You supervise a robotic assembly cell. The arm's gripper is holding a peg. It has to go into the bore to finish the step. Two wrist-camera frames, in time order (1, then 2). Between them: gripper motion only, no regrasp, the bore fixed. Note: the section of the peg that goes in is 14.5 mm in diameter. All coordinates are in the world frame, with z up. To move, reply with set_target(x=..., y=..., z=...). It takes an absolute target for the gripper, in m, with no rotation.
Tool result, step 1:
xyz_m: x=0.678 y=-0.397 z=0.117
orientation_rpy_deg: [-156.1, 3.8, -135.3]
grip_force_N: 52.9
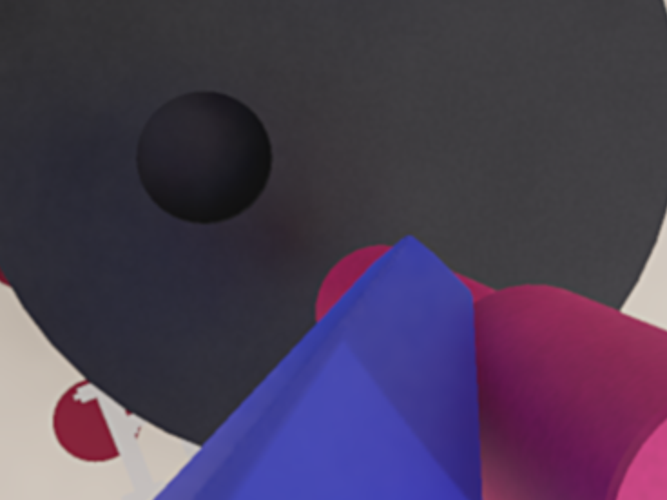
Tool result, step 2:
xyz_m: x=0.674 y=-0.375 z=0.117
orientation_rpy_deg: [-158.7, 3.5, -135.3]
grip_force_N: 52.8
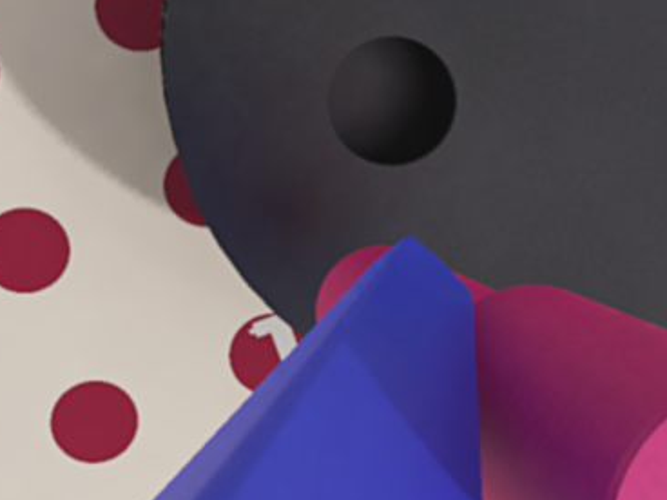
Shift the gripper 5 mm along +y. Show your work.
Now at x=0.674 y=-0.375 z=0.117
Move by x=0.000 y=0.005 z=0.000
x: 0.674 + 0.000 = 0.674
y: -0.375 + 0.005 = -0.370
z: 0.117 + 0.000 = 0.117
So: set_target(x=0.674, y=-0.370, z=0.117)

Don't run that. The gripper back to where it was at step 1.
set_target(x=0.678, y=-0.397, z=0.117)
